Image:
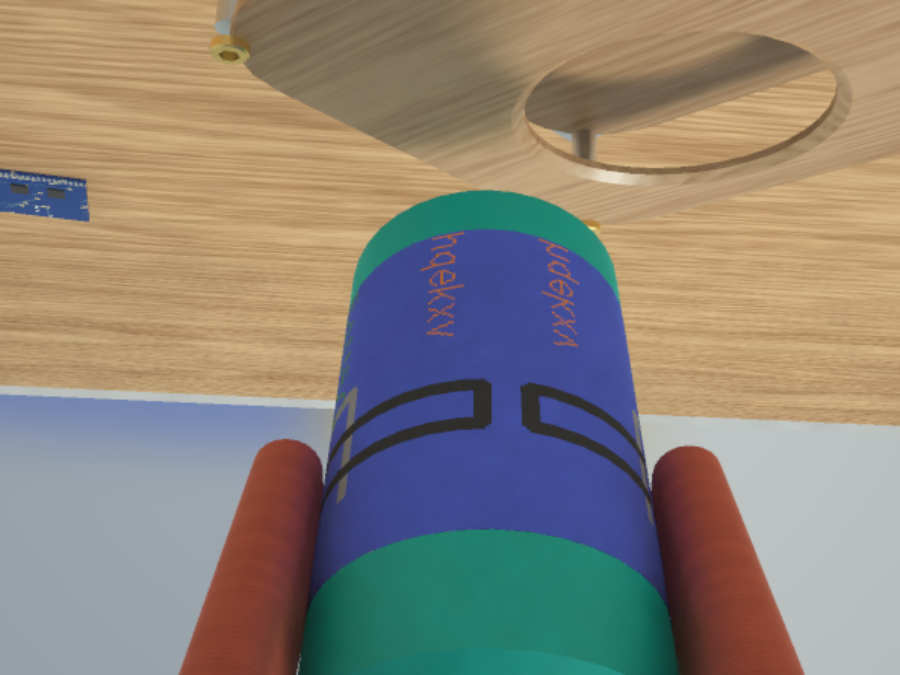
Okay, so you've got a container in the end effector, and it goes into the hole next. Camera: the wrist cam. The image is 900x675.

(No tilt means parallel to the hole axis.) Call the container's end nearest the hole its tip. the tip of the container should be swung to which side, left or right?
right
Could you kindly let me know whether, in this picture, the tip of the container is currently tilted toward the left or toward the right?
The tip is tilted toward the left.
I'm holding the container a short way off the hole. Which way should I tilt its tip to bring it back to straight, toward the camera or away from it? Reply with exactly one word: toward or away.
toward
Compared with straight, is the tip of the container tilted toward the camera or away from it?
The tip is tilted 30° away from the camera.
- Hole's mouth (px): [676, 119]
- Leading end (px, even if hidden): [484, 286]
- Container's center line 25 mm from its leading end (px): [485, 414]
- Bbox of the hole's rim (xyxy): [524, 38, 838, 181]
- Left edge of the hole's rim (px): [524, 125]
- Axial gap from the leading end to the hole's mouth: 2.79 cm
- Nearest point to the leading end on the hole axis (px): [687, 288]
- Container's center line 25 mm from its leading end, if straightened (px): [482, 455]
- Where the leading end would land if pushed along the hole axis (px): [486, 120]
